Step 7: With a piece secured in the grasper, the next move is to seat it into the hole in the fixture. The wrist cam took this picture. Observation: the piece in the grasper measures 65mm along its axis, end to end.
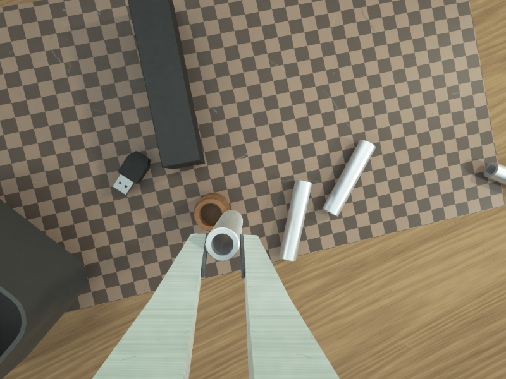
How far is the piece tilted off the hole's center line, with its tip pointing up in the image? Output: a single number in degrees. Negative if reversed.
0.2
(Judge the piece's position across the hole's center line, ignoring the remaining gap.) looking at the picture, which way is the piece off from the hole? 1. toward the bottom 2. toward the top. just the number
1
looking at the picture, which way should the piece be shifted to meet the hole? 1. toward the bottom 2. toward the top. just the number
2
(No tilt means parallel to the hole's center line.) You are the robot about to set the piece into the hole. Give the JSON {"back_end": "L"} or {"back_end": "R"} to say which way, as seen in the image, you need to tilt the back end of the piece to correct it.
{"back_end": "R"}
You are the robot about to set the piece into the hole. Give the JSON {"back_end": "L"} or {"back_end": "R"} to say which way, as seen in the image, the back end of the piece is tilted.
{"back_end": "L"}
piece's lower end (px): (231, 221)
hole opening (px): (210, 215)
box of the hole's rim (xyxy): [198, 203, 221, 226]
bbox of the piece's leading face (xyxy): [220, 209, 242, 232]
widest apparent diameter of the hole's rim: 23 px
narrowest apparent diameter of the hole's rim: 23 px
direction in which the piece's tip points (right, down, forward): [-0.02, -0.04, 1.00]
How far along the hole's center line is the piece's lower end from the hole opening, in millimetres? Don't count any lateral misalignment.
Can't tell exactly from nearly end-on: about 10 to 32 mm. A look from the side would settle it.
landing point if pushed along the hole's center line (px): (231, 216)
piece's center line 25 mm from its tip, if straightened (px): (231, 227)
